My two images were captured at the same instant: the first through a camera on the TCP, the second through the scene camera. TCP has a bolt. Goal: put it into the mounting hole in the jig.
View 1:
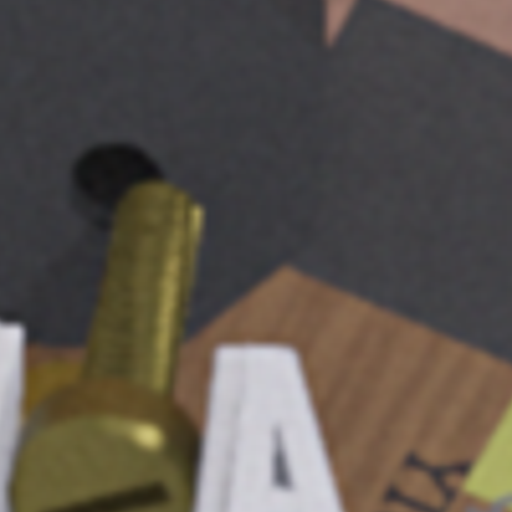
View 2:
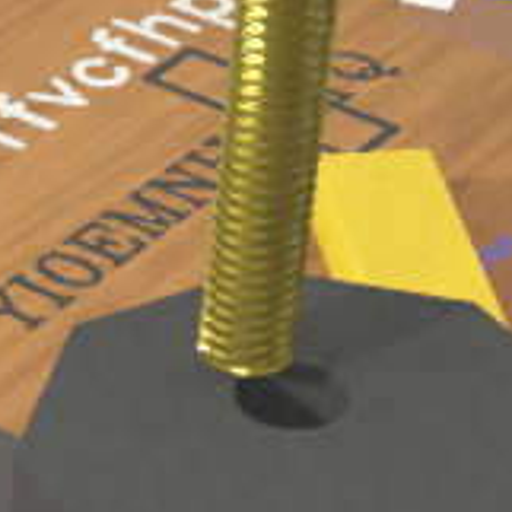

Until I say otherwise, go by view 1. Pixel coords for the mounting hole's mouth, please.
(116, 187)
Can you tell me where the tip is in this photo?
(159, 217)
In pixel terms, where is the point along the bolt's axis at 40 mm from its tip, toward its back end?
(111, 464)
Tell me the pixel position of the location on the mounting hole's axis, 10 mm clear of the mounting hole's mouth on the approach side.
(109, 234)
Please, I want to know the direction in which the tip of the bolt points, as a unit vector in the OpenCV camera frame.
[0.08, -0.42, 0.91]
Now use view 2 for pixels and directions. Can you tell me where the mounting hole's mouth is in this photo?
(291, 395)
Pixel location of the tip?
(245, 352)
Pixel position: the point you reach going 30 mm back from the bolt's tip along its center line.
(286, 17)
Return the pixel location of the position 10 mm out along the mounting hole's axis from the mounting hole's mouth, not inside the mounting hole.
(298, 290)
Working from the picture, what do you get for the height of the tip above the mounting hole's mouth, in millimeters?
2.1 mm
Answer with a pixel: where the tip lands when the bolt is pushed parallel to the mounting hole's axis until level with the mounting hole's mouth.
(244, 373)
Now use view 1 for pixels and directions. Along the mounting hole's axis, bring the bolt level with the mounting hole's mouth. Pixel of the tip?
(160, 207)
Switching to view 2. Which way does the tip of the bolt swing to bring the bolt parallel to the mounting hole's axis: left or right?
Right
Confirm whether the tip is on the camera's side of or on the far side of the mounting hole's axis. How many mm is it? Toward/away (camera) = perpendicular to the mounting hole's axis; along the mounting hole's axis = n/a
Far side, 2.5 mm
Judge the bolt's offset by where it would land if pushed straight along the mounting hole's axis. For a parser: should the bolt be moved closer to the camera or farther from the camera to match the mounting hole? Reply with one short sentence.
It should be moved closer to the camera.
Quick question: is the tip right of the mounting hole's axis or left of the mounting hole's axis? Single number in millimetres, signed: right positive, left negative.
-3.8
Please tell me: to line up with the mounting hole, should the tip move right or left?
Right
